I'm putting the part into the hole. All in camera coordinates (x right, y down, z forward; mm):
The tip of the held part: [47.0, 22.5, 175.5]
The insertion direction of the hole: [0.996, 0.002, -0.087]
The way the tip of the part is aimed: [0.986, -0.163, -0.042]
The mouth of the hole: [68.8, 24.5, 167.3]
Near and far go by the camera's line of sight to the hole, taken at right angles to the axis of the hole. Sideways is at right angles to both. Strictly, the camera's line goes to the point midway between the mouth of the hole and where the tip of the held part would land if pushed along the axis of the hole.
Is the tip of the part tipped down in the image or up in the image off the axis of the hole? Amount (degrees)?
10° up
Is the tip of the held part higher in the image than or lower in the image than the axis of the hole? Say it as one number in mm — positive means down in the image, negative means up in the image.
-2.8
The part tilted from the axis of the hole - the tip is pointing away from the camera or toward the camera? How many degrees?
1° away
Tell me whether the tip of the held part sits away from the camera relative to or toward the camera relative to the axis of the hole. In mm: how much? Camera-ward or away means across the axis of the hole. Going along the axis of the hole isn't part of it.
5.9 mm away
